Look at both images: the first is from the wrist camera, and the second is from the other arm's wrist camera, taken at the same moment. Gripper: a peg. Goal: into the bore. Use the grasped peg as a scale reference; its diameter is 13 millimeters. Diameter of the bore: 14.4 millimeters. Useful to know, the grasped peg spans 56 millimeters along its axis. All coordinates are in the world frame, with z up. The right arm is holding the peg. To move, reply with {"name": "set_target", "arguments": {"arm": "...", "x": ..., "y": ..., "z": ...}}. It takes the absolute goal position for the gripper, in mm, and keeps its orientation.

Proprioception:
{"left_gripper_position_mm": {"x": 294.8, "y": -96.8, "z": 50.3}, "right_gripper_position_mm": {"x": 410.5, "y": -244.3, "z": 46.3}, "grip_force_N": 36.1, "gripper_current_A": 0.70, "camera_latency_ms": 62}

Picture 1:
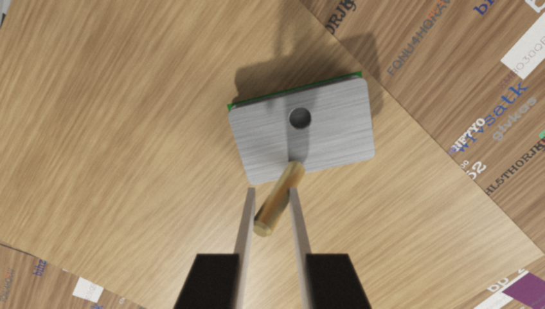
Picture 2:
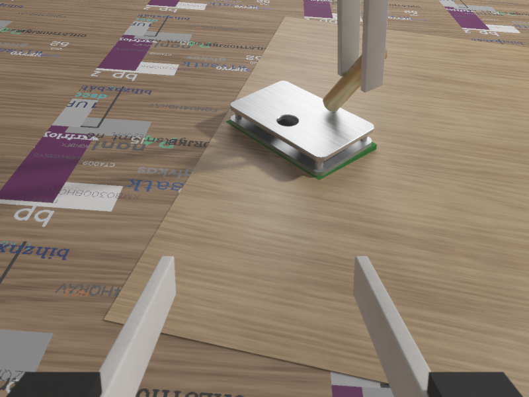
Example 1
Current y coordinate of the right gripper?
-244.3 mm
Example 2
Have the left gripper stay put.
{"name": "set_target", "arguments": {"arm": "left", "x": 294.8, "y": -96.8, "z": 50.3}}
